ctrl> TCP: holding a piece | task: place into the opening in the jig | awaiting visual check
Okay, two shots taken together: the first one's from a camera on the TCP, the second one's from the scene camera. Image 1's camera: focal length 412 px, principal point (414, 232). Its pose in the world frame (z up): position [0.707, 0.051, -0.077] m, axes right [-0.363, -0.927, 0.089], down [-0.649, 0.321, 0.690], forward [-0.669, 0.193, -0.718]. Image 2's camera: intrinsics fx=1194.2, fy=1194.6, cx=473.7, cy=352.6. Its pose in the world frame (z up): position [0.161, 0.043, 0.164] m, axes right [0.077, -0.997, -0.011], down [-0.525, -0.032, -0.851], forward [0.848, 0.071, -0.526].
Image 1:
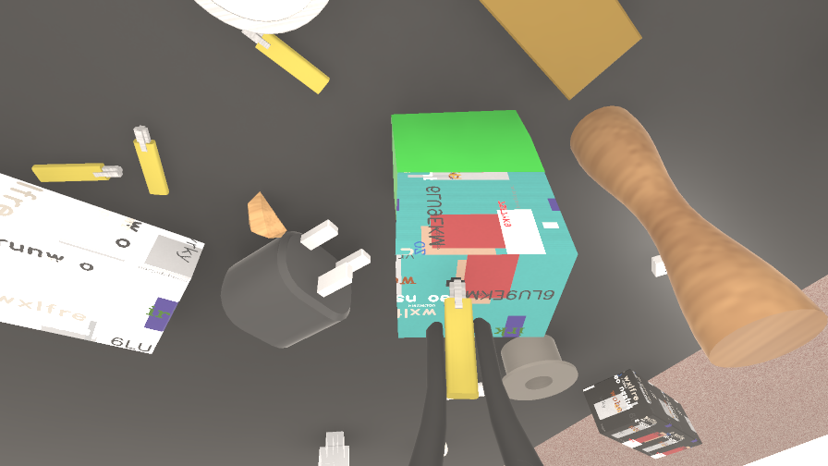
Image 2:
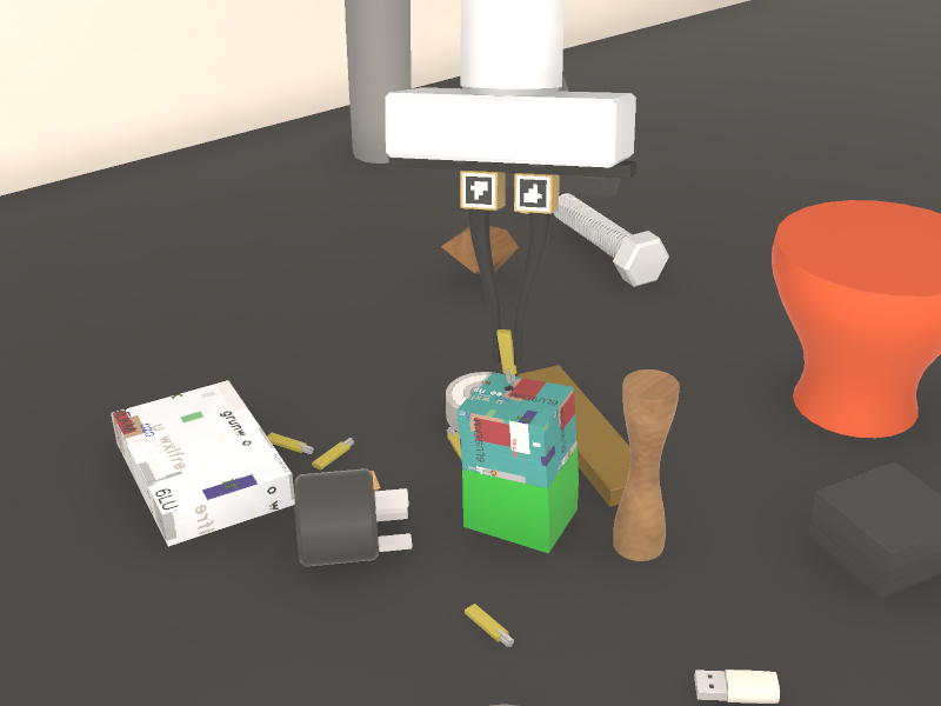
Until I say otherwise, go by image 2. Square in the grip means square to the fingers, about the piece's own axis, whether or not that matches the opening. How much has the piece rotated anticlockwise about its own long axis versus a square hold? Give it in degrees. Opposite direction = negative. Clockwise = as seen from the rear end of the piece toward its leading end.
-6

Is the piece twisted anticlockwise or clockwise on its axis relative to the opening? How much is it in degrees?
Anticlockwise, 2°

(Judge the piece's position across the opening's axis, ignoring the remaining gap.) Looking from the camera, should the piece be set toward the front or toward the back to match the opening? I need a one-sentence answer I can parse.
It should be set toward the front.

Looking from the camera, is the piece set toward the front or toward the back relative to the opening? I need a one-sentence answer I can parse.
It is set toward the back.

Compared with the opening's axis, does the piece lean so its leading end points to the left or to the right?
Right

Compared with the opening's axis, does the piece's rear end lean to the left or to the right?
Left
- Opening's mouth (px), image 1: (455, 283)
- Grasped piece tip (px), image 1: (457, 284)
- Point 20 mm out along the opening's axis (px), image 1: (463, 355)
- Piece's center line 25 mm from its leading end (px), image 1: (461, 384)
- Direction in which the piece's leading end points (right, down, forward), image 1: [0.03, -0.73, 0.68]
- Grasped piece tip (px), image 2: (511, 381)
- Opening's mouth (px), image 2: (509, 388)
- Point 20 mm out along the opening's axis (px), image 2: (506, 351)
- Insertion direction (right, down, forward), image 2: [0.08, 0.87, 0.49]
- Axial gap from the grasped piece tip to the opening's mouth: 2 mm
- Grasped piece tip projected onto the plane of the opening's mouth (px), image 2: (511, 385)
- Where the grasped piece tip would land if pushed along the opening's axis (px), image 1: (456, 276)

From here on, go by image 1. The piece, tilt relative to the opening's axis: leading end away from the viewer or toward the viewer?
Toward

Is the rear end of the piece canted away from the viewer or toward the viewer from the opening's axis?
Away

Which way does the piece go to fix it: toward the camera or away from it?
Away from the camera, 3 mm.

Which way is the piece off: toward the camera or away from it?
Toward the camera, 3 mm.
